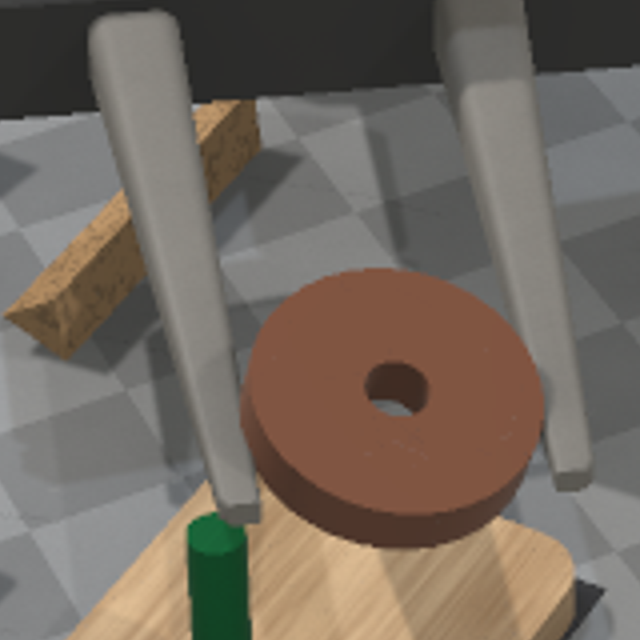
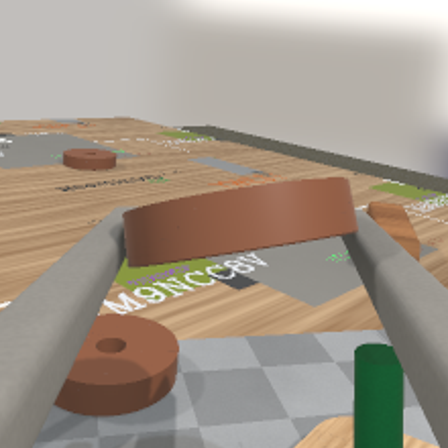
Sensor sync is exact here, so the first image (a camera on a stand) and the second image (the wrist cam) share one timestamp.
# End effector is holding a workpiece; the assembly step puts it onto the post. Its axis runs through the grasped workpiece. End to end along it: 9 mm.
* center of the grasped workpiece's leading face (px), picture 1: (385, 426)
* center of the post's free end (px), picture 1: (216, 533)
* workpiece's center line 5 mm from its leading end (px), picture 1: (392, 406)
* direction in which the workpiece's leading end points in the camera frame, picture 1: [-0.24, 0.57, 0.79]
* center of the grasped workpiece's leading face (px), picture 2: (244, 249)
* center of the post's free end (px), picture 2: (379, 353)
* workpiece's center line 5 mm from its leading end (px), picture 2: (240, 220)
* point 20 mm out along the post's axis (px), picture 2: (380, 239)
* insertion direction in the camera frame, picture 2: [-0.01, 1.00, 0.02]
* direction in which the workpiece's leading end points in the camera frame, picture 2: [0.15, 0.96, -0.23]
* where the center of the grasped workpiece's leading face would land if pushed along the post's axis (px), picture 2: (243, 349)
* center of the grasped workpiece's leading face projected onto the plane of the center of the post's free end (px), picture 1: (387, 522)

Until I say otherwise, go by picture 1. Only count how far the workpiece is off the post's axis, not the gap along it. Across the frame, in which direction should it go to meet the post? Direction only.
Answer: left

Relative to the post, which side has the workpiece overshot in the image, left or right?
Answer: Right

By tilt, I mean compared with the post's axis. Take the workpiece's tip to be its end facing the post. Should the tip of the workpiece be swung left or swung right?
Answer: It should be swung right.

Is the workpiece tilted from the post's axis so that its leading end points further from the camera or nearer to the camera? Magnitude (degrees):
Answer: further, 14 degrees

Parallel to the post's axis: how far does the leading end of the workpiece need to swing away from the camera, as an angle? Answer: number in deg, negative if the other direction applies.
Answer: -14

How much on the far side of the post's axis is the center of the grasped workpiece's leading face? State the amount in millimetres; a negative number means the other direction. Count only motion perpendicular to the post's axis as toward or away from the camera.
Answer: +1
